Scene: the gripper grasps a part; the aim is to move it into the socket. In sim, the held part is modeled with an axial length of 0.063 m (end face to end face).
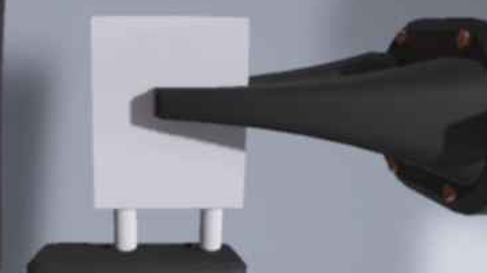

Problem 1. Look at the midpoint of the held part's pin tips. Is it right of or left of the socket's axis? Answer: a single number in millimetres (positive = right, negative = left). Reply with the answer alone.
4
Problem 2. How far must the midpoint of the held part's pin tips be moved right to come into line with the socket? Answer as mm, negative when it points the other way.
-4
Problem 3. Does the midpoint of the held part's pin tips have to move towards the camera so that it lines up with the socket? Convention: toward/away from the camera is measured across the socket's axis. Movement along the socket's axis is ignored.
no
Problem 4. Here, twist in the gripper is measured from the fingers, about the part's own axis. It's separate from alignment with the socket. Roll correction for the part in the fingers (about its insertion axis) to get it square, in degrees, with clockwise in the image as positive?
-3°
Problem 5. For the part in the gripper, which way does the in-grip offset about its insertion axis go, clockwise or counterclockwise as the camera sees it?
clockwise
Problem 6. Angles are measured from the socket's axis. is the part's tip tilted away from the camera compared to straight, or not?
yes
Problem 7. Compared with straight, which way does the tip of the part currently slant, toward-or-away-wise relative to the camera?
Away from the camera
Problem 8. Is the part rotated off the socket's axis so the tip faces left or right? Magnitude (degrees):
0°
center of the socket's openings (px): (155, 246)
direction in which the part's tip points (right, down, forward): [0.00, 0.95, 0.32]
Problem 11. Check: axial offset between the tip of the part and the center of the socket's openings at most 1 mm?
yes
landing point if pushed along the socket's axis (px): (167, 250)
